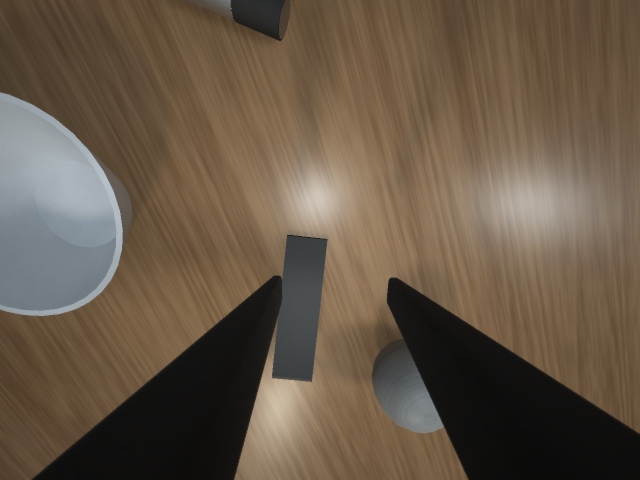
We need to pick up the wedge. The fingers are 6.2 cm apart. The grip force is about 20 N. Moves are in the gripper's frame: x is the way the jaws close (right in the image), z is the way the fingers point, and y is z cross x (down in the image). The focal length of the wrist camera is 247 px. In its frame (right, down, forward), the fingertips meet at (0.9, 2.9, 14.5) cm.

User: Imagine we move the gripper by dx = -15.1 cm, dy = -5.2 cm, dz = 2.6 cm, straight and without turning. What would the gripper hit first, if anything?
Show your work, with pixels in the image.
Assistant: Path of the gripper's tip: (334, 289) to (97, 191)
Height above the table: 4.8 cm to 2.2 cm
After 8.9 cm, a finger hits the bowl at (95, 226).
Answer: The bowl
